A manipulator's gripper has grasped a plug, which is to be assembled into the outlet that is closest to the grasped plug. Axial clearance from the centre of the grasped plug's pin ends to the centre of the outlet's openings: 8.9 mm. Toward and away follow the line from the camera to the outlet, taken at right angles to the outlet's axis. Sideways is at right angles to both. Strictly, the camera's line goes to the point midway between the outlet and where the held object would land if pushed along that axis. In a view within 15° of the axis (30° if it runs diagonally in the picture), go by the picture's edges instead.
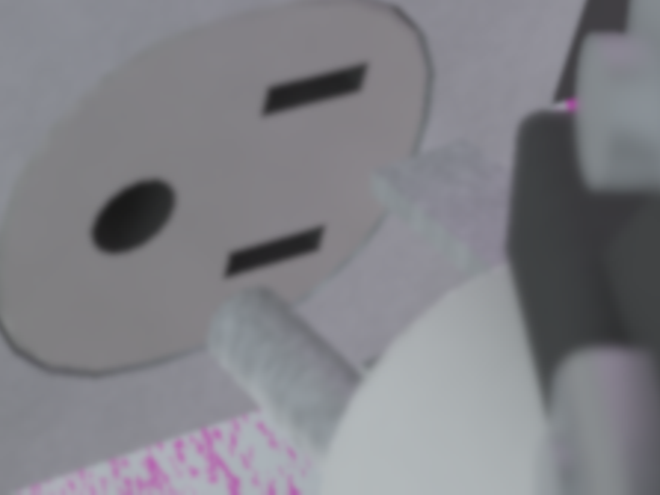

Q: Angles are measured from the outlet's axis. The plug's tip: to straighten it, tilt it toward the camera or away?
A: Toward, by 8°.
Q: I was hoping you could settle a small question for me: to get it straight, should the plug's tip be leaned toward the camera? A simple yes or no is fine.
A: Yes
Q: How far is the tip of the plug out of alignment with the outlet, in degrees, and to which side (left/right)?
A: 6 degrees, left
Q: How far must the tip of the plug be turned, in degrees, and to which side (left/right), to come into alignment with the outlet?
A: 6 degrees, right
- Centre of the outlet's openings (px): [221, 192]
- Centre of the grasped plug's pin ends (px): [331, 287]
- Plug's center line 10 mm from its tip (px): [450, 397]
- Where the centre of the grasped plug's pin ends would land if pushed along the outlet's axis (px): [243, 180]
